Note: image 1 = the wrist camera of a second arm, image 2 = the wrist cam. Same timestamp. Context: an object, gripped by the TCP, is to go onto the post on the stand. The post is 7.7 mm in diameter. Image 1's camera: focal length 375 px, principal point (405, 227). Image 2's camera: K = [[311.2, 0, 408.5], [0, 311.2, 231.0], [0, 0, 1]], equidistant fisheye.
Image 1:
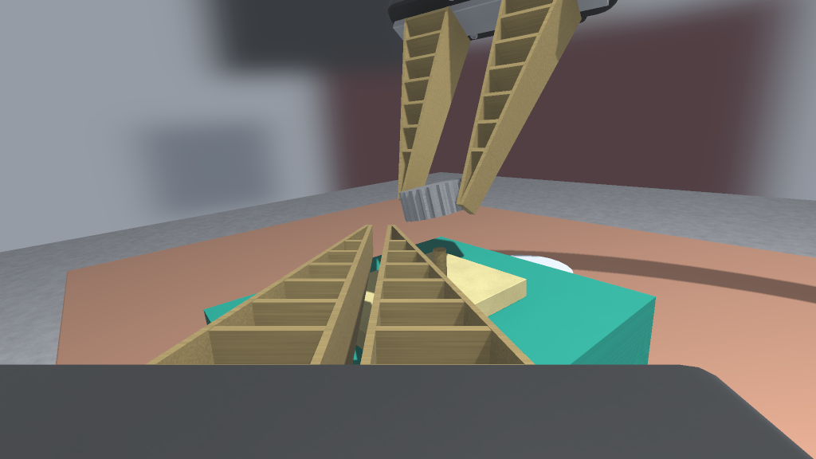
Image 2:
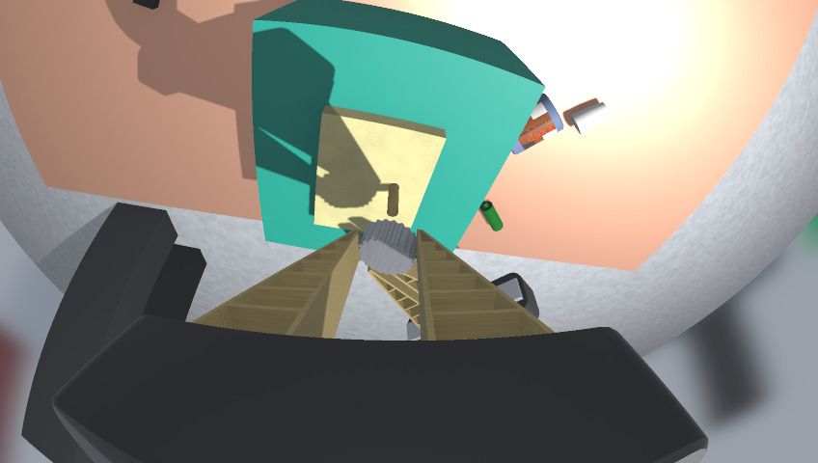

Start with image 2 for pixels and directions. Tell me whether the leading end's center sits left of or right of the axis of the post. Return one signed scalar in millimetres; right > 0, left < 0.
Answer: 0.1
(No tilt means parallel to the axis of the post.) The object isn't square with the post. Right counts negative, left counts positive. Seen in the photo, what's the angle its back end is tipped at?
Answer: 12°
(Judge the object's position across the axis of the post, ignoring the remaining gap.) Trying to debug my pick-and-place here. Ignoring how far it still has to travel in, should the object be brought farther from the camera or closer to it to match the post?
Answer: Closer
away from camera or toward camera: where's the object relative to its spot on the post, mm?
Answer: away from camera, 1.4 mm
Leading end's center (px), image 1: (436, 213)
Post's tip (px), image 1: (439, 249)
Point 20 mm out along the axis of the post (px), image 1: (438, 215)
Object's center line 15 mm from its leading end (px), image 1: (430, 187)
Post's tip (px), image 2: (392, 212)
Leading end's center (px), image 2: (391, 238)
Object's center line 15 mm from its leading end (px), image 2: (385, 257)
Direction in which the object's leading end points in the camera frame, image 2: [0.21, -0.74, 0.64]
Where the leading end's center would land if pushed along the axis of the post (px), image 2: (392, 214)
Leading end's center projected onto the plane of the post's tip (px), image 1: (438, 250)
